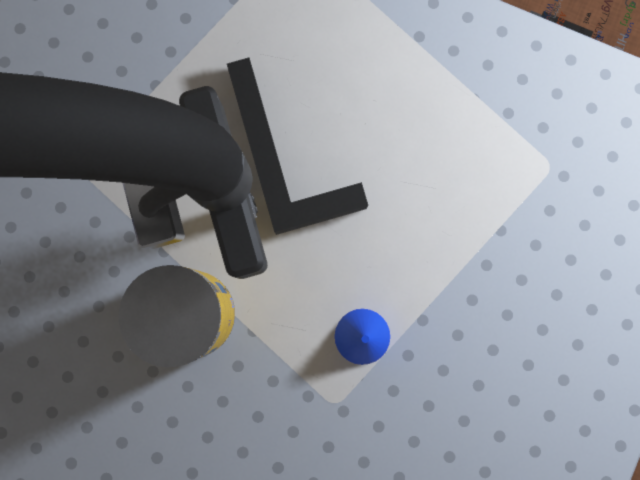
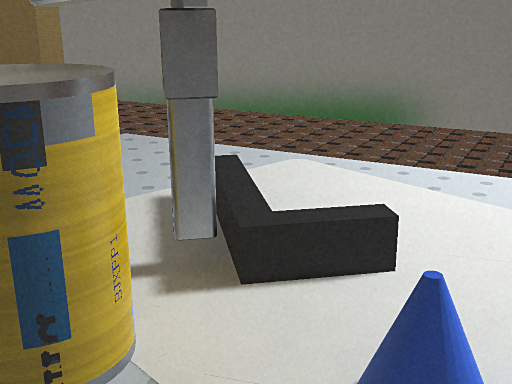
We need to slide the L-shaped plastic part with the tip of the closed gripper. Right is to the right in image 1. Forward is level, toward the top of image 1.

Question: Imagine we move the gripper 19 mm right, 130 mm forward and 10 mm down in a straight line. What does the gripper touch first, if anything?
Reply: The L-shaped plastic part
